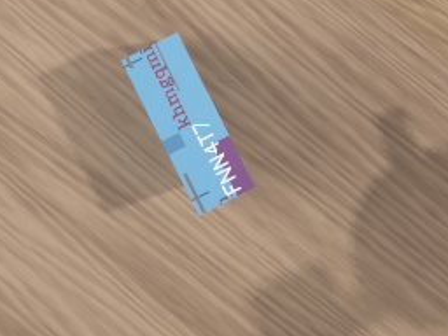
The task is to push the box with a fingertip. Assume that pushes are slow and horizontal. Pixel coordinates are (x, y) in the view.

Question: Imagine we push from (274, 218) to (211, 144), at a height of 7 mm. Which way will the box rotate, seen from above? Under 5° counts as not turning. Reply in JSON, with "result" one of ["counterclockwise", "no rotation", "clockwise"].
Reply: {"result": "no rotation"}
